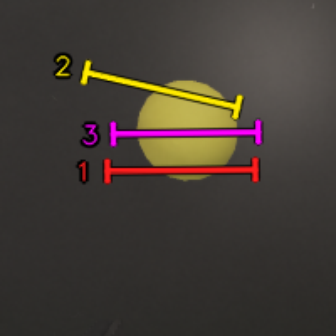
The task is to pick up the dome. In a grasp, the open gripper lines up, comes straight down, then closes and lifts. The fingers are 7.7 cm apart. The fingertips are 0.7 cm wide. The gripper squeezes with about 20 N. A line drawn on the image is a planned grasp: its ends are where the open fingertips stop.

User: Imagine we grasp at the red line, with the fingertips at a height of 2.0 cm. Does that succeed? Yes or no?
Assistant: No
